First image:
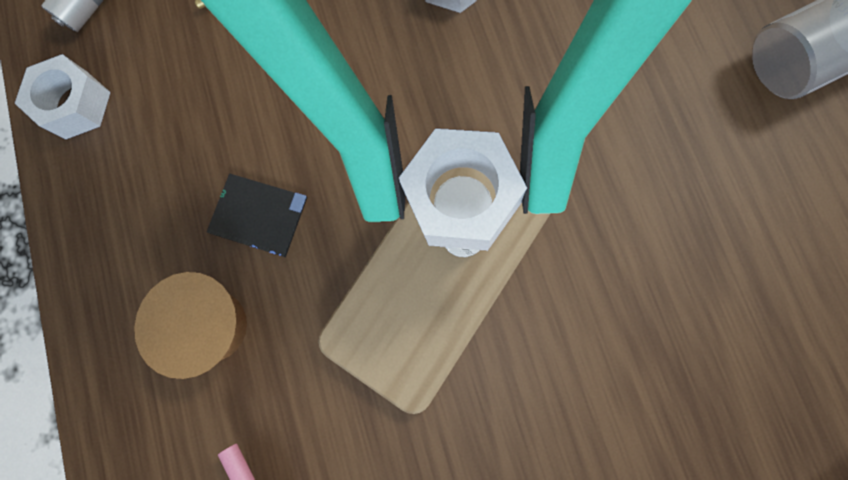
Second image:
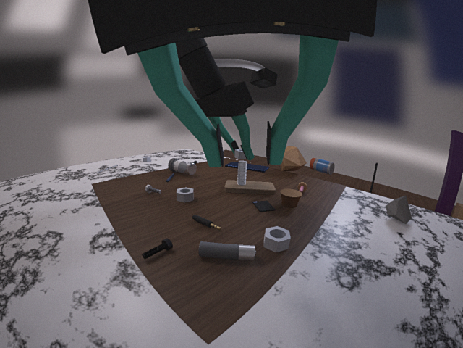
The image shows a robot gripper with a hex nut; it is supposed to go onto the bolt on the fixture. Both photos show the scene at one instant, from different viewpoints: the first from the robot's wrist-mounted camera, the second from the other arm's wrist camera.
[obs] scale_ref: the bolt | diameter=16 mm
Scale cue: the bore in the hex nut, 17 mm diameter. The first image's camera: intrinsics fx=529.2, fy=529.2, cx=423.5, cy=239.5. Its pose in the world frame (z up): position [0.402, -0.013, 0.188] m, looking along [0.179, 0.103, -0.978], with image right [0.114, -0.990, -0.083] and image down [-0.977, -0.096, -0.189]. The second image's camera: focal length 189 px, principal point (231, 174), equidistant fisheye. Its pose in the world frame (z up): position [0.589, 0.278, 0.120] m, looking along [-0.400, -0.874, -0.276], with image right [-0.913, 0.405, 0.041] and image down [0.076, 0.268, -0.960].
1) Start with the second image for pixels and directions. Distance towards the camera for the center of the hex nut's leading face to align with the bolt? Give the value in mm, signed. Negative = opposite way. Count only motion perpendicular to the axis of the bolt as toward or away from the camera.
0
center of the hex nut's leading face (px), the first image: (462, 198)
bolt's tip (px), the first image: (462, 203)
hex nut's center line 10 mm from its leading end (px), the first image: (462, 187)
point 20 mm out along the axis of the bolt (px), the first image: (461, 181)
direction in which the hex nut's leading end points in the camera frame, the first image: [0.08, 0.19, 0.98]
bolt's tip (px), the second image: (242, 161)
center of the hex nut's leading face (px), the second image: (243, 158)
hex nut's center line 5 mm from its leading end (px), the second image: (243, 155)
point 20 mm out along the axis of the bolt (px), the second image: (243, 150)
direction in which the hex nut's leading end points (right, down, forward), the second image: [-0.04, 0.96, 0.28]
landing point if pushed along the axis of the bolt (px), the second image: (242, 161)
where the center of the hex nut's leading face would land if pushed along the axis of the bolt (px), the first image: (462, 204)
